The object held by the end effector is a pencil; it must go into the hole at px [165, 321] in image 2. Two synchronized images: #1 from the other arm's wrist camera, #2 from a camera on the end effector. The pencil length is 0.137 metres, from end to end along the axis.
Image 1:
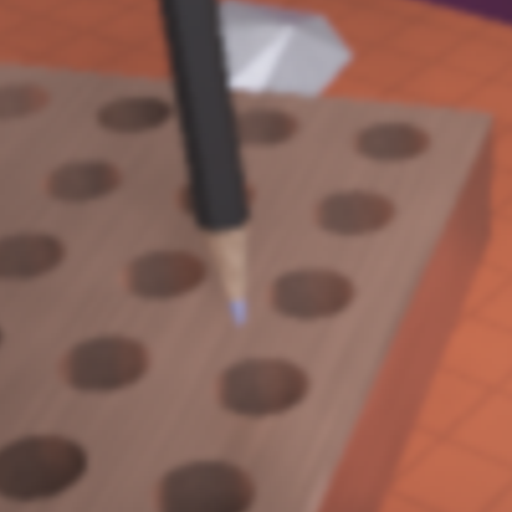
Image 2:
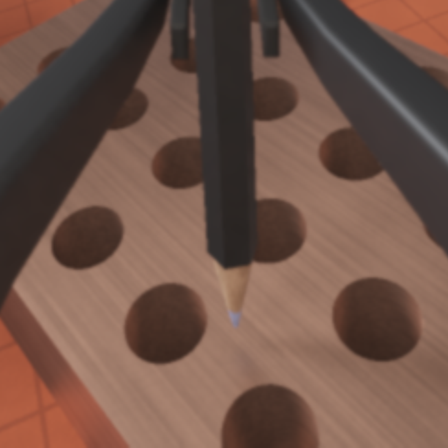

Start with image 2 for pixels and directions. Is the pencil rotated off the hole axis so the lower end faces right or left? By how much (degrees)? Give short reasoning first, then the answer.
Lower end at (235, 325)
50 mm back along its center line: (224, 63)
If it were straight, that would be at (183, 65)
The difference has a component of 40.5 px right
At about 7.24 px/mm, that's 40.5 / 7.24 = 5.6 mm
Its top leans asin(5.6 / 50) = 6° that way, so its lower end points left
=> Left, 6°
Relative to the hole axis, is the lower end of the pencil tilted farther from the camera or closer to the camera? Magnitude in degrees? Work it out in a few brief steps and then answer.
Lower end at (235, 325)
50 mm back along its center line: (224, 63)
If it were straight, that would be at (183, 65)
The difference has a component of 6.2 px closer to the camera
At about 4.69 px/mm, that's 6.2 / 4.69 = 1.3 mm
Its top leans asin(1.3 / 50) = 1° that way, so its lower end points farther from the camera
=> Farther, 1°
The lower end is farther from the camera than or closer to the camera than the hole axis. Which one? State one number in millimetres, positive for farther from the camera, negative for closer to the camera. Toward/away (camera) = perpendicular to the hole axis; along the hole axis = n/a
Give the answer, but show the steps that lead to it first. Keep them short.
Image 2: lower end at (235, 325), hole at (165, 321)
Image 1: lower end at (239, 322), hole at (260, 386)
Let g be the gap along the axis, d the offset away from image 2's camera, and s the offset to the right in image 2
s ≈ 10.9 mm
In image 2 it looks -3.6 mm out along the axis: 0.62 g + 0.78 d - 0.04 s = -3.6
In image 1 it looks 9.6 mm out along the axis: 0.8 g - 0.38 d + 0.46 s = 9.6
Solving: g = 2.8 mm, d = -6.3 mm
=> -6.3
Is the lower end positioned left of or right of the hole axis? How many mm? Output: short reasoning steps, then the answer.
Lower end at (235, 325), hole at (165, 321)
Gap along the axis ≈ 2.8 mm
Pushed straight in, it lands at (238, 337)
Its miss has a component of 67.6 px right
Scale that way ≈ 6.21 px/mm
Offset = 67.6 / 6.21 = 10.9 mm
=> Right, 10.9 mm
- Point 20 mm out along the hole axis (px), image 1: (249, 267)
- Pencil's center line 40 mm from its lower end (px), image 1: (197, 59)
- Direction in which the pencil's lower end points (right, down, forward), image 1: [0.10, 0.81, 0.58]
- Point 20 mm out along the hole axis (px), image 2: (143, 230)
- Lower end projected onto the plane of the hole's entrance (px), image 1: (241, 337)
